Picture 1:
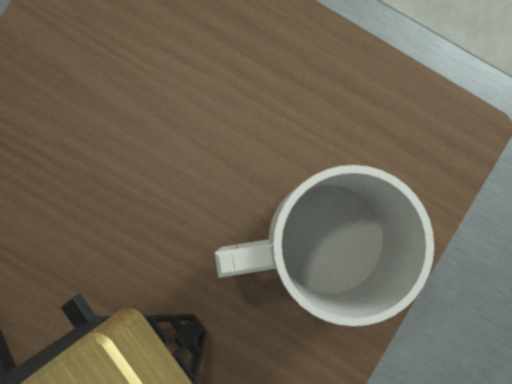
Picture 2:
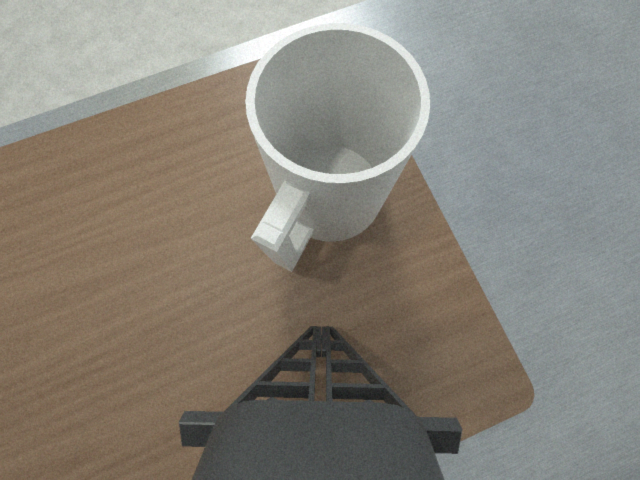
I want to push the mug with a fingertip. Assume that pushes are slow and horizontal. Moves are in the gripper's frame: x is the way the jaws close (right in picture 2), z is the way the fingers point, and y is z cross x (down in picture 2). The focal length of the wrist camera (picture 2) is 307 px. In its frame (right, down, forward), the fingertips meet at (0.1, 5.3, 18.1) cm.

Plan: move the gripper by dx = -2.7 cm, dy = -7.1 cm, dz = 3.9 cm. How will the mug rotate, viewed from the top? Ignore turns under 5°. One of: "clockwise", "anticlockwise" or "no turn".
clockwise
